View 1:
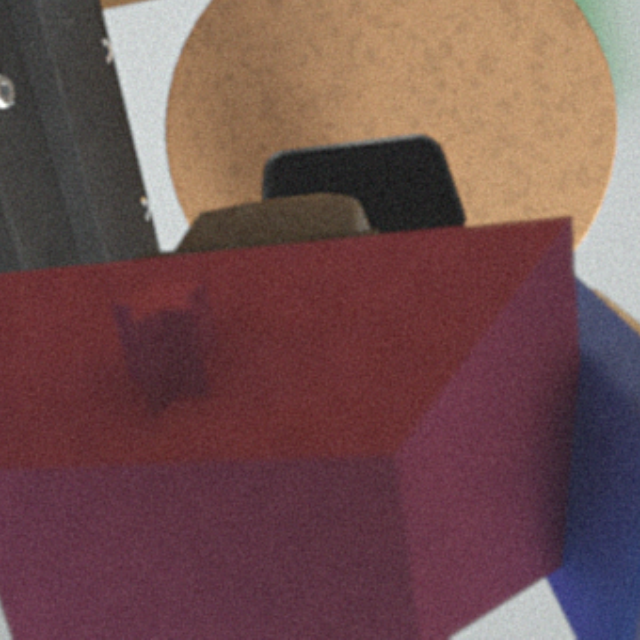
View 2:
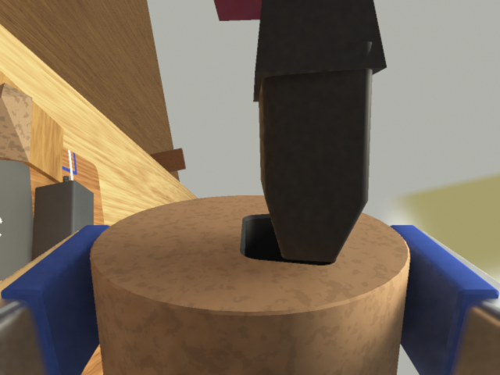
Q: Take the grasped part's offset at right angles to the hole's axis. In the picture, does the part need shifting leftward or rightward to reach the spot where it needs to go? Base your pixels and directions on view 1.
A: It needs shifting rightward.
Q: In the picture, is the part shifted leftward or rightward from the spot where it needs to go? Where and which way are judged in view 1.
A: It's shifted leftward.
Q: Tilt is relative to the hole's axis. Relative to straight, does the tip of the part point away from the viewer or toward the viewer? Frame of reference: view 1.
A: away
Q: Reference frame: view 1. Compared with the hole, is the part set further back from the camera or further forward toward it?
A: Further back
